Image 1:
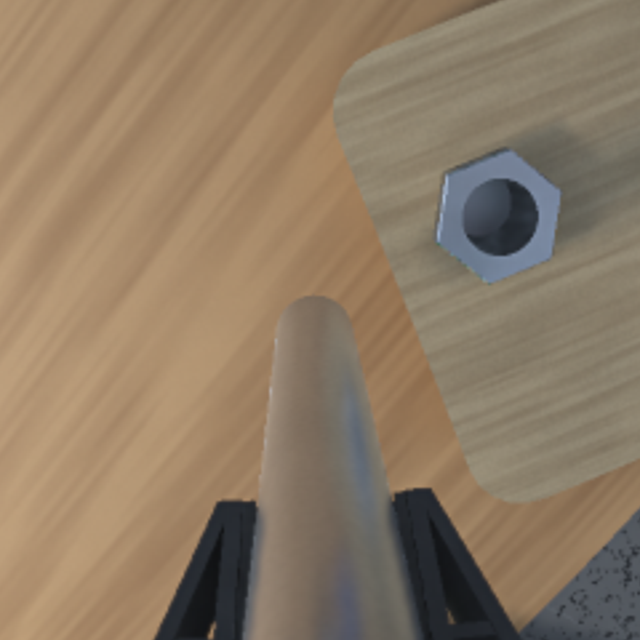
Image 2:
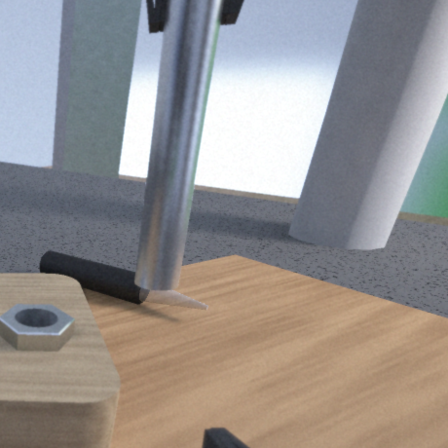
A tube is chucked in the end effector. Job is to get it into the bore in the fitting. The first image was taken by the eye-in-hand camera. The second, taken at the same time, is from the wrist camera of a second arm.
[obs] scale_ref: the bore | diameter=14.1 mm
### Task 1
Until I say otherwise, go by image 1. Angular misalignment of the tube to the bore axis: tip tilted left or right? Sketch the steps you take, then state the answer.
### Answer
Tip at [314, 332]
50 mm back along its center line: [320, 437]
If it were straight, that would be at [302, 435]
The difference has a component of 18.0 px right
At about 8.55 px/mm, that's 18.0 / 8.55 = 2.1 mm
Its tail end leans asin(2.1 / 50) = 2° that way, so its tip points left
So: left
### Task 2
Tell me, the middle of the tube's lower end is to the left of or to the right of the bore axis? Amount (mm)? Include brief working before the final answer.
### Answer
Tip at [314, 332], bore at [500, 217]
Gap along the axis ≈ 10.7 mm
Pushed straight in, it lands at [316, 318]
Its miss has a component of 182.6 px left
Scale that way ≈ 5.53 px/mm
Offset = 182.6 / 5.53 = 33.0 mm
So: left, 33.0 mm
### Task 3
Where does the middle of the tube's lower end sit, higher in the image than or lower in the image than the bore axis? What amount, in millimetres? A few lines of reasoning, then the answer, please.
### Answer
Tip at [314, 332], bore at [500, 217]
Gap along the axis ≈ 10.7 mm
Pushed straight in, it lands at [316, 318]
Its miss has a component of 103.6 px toward the bottom of the picture
Scale that way ≈ 5.49 px/mm
Offset = 103.6 / 5.49 = 18.9 mm
So: lower, 18.9 mm
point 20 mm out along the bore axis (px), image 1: [522, 232]
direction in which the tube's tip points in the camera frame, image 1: [0.04, -0.15, 0.99]
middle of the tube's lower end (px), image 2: [156, 283]
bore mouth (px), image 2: [36, 317]
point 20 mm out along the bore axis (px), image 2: [39, 259]
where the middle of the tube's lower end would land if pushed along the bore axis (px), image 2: [150, 313]
